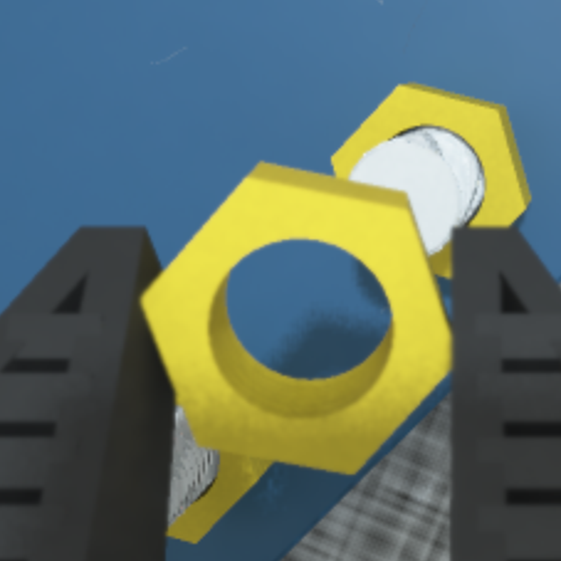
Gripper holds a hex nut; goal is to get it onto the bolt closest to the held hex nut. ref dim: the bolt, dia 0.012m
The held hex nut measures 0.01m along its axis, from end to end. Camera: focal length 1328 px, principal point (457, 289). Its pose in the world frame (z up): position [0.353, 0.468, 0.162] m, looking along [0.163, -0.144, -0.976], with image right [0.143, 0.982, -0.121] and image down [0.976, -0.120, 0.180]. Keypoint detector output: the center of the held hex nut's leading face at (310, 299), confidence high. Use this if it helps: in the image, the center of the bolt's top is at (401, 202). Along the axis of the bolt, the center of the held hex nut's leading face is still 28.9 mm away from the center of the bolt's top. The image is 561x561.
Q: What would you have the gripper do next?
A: Swing the hex nut's rear end 10° left, pivoting on its leading end. Move the hex nut 2.4 mm right and 4.1 mm toward the top of the picture. Then slide it straight on.
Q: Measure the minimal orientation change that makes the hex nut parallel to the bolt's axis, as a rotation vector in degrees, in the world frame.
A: [9, -3, 0]
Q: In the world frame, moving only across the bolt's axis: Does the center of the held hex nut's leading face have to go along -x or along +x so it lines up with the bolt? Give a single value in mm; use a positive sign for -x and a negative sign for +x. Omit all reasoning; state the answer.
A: 3.7
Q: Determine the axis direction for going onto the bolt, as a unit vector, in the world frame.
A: [0.00, 0.00, -1.00]
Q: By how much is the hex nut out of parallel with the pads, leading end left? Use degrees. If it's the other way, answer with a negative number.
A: 3
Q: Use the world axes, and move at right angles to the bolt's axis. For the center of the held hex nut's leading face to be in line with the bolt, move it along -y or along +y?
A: +y
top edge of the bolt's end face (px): (401, 142)
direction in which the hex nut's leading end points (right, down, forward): [-0.05, -0.20, 0.98]
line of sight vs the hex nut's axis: 13°
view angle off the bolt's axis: 11°
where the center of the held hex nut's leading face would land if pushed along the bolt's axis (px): (378, 243)
